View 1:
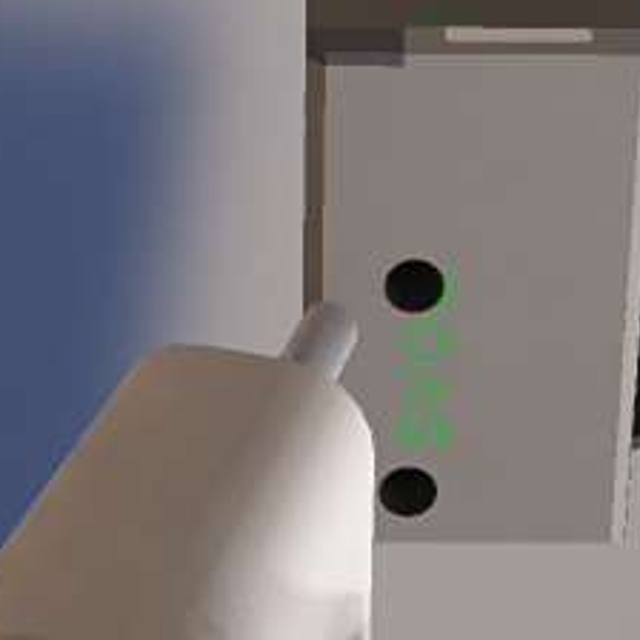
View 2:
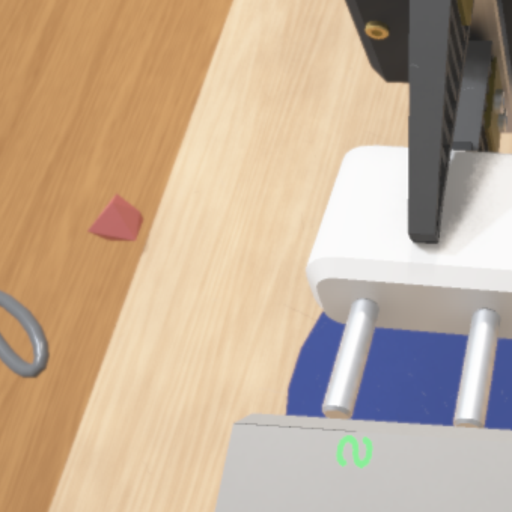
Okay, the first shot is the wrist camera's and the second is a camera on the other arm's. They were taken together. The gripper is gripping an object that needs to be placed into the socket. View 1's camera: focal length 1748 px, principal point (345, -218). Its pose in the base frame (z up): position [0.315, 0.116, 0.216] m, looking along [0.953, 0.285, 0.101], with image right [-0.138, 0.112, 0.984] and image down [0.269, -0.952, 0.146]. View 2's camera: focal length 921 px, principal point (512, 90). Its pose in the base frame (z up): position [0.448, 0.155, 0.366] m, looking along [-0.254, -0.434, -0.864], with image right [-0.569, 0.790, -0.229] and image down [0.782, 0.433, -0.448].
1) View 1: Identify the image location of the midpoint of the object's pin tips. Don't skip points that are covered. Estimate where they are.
(329, 432)
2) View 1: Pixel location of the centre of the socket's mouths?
(411, 391)
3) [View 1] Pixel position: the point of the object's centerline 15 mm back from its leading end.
(269, 553)
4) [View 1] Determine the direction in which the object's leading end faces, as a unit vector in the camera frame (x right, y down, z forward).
[0.28, -0.22, 0.93]
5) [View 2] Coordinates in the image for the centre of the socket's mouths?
(397, 442)
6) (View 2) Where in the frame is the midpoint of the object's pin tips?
(401, 422)
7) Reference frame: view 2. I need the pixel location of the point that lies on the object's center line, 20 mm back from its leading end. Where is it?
(428, 300)
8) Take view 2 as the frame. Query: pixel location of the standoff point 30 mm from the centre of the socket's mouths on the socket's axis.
(425, 228)
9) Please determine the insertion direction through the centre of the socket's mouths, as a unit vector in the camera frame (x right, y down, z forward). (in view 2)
[-0.07, 0.87, -0.48]
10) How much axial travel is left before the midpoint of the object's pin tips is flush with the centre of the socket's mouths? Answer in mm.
3.6 mm
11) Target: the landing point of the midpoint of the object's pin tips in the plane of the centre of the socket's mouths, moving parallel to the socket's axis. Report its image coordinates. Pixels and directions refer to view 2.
(398, 449)
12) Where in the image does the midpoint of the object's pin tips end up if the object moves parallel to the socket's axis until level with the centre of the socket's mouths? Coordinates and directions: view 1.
(329, 403)
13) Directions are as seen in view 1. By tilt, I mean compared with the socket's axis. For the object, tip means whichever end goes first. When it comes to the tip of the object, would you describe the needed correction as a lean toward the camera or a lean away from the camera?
Toward
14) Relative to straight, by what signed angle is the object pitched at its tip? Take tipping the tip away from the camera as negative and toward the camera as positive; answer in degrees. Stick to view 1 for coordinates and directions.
-3°
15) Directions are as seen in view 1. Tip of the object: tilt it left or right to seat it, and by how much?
Left by 17°
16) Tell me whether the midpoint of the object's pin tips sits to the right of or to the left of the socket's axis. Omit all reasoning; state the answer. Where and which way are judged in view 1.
Left
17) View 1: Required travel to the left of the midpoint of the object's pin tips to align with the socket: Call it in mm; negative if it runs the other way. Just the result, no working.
-6.6
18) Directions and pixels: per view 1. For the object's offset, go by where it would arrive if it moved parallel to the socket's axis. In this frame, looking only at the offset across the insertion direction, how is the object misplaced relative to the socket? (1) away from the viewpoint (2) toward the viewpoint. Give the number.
1
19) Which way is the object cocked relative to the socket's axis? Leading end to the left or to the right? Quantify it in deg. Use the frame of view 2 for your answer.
5° left
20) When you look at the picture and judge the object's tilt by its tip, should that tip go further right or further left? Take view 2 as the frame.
The tip should go further right.
